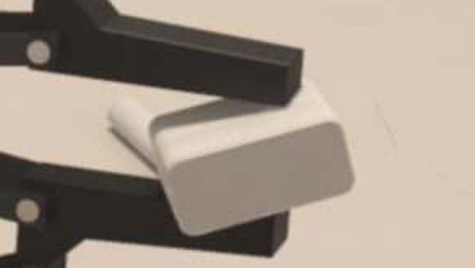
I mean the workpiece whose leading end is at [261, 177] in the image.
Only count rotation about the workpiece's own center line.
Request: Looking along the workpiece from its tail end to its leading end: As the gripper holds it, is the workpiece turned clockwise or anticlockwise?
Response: Clockwise
